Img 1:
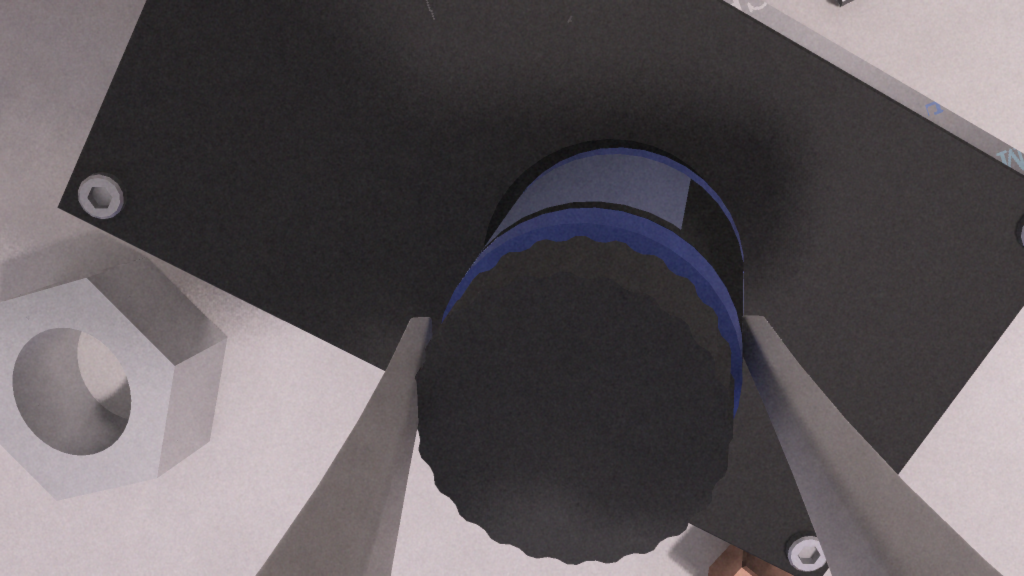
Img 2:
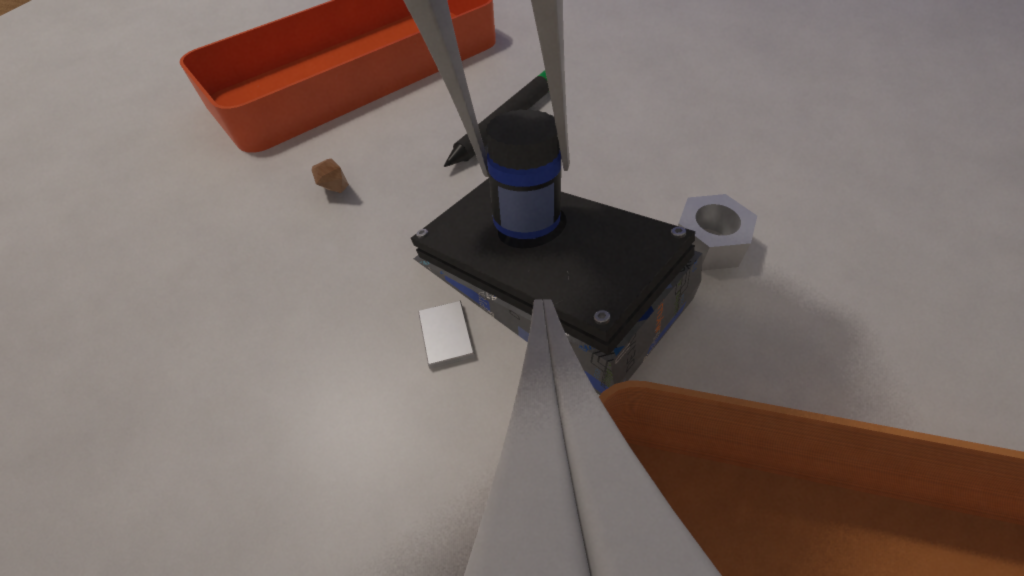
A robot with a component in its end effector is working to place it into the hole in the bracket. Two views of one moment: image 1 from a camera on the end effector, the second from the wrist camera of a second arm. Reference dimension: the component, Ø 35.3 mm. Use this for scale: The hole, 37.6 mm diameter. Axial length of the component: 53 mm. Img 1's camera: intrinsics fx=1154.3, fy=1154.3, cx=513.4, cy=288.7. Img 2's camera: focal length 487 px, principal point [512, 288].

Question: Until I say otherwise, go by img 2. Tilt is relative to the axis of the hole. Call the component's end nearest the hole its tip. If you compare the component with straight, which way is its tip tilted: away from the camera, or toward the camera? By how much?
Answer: Away from the camera, 3 degrees

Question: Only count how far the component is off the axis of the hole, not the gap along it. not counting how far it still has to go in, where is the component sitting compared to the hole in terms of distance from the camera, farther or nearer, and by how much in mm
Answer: nearer, 0.8 mm

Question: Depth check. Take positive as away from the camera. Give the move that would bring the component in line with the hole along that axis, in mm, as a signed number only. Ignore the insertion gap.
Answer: +0.8
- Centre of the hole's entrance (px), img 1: [607, 262]
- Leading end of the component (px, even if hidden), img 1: [620, 263]
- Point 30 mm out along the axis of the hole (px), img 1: [623, 336]
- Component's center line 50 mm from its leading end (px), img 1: [572, 412]
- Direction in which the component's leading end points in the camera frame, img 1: [0.19, -0.34, 0.92]
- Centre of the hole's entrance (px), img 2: [531, 225]
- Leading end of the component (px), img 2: [526, 220]
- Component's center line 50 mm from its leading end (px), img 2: [523, 132]
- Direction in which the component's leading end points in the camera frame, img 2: [0.05, 0.70, 0.71]
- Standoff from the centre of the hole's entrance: 0.0046 m
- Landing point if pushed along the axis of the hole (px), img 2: [528, 227]
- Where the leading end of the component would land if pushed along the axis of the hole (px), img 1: [618, 253]

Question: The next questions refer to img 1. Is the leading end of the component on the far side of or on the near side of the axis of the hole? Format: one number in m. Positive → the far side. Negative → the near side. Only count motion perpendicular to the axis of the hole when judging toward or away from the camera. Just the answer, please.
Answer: -0.0010

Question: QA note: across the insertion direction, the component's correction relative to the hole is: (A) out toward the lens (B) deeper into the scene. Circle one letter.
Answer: B
